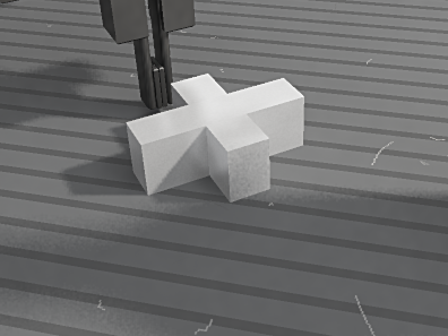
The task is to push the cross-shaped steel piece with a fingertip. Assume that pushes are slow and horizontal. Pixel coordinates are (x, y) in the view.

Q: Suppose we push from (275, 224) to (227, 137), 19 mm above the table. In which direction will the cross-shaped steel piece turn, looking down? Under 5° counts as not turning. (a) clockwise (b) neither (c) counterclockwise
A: b
